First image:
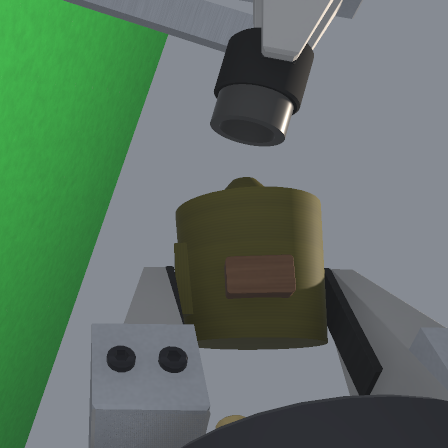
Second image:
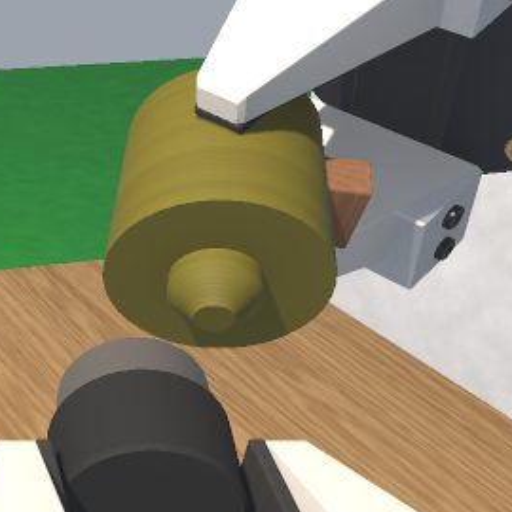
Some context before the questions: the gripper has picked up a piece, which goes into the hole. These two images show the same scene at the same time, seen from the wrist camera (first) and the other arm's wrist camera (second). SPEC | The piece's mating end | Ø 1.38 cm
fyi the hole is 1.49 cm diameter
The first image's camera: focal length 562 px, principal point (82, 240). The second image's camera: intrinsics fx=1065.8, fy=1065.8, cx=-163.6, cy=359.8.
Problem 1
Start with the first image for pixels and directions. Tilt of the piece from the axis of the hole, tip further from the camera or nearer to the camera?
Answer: further
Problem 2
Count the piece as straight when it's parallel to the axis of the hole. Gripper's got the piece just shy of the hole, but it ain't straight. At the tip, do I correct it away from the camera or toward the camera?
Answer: Toward
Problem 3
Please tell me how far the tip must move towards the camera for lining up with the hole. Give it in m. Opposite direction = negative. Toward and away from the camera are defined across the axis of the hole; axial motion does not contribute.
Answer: -0.0126
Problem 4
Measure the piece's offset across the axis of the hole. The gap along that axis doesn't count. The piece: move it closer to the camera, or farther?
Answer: Farther
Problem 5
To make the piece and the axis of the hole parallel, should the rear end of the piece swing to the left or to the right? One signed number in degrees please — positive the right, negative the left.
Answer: -18
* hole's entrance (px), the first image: (246, 131)
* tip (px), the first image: (243, 181)
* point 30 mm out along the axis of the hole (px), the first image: (215, 237)
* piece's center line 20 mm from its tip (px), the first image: (249, 262)
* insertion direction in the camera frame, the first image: [0.30, -0.95, 0.10]
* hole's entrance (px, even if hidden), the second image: (131, 397)
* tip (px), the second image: (213, 318)
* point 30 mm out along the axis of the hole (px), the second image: (117, 283)
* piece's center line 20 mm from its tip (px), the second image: (218, 220)
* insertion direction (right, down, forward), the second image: [-0.15, 0.58, -0.80]
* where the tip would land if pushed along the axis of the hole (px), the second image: (231, 389)
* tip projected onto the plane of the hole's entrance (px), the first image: (262, 116)
